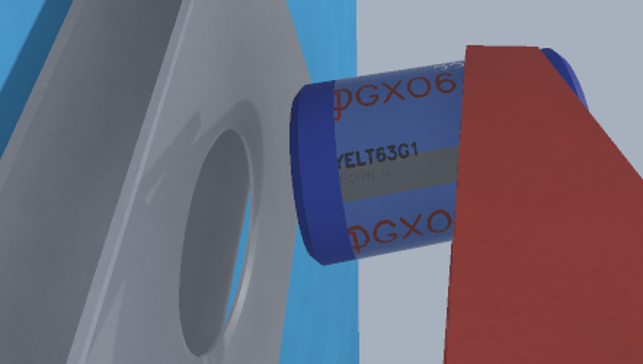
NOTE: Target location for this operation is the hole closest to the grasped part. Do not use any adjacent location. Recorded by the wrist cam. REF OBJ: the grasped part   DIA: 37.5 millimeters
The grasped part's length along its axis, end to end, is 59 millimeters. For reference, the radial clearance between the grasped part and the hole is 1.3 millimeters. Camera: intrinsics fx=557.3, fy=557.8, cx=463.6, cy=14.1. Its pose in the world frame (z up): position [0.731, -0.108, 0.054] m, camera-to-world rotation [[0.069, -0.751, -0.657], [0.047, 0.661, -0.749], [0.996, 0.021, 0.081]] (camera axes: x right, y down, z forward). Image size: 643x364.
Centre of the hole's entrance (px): [227, 234]
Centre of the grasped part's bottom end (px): [306, 173]
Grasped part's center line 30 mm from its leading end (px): [444, 149]
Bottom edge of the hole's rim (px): [213, 353]
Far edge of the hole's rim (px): [255, 229]
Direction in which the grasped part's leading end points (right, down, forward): [-0.98, 0.14, -0.14]
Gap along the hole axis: 12.4 mm
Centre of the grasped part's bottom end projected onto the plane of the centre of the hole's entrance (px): [246, 173]
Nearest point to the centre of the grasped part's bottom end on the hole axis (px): [294, 234]
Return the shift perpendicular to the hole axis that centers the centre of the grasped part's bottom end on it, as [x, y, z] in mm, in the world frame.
[0.9, 14.1, 0.0]
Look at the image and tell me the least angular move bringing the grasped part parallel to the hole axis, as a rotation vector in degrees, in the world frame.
[-9, -5, 0]
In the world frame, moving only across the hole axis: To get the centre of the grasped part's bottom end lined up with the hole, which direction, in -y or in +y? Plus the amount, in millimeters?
+y, 14.1 mm
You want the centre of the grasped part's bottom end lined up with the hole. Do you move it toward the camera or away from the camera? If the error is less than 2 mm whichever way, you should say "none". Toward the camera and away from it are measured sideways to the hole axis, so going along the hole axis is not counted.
Toward
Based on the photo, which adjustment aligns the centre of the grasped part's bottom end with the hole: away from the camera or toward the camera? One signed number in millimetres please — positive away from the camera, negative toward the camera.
-7.9
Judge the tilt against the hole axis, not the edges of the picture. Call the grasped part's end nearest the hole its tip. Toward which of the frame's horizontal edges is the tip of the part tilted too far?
Toward the bottom edge
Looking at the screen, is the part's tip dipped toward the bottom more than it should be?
Yes
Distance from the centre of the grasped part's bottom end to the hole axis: 14.1 mm
